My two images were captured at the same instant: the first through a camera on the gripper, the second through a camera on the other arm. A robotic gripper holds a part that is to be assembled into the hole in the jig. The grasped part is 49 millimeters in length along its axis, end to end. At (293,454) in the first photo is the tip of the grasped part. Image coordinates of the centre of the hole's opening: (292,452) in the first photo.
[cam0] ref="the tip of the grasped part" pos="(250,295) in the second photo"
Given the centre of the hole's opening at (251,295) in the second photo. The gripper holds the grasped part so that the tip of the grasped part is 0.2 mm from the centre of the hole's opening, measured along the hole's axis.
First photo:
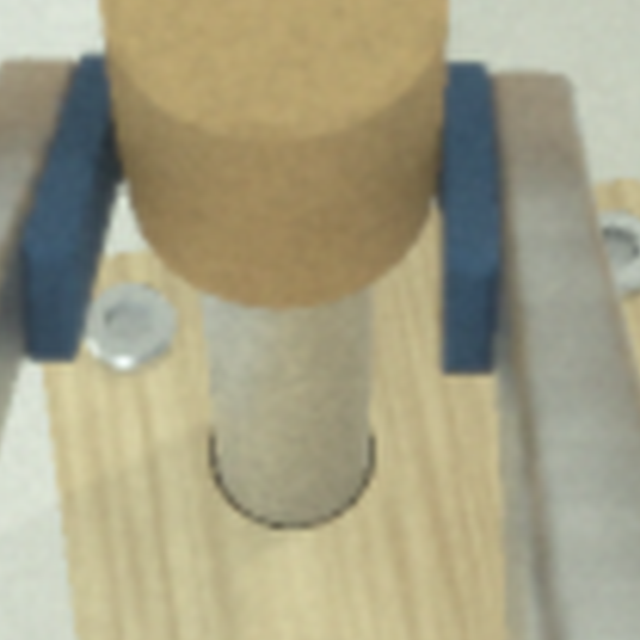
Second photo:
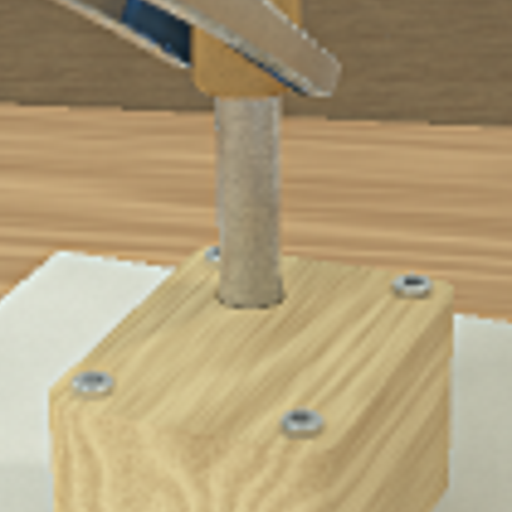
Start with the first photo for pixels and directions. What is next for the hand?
It's lined up and straight, so push it straight in.
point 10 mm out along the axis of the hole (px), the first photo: (289,377)
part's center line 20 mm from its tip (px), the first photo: (286,297)
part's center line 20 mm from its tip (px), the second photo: (248,166)
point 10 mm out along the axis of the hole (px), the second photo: (250,232)
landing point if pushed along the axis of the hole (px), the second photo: (250,296)
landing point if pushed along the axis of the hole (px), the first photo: (293,455)
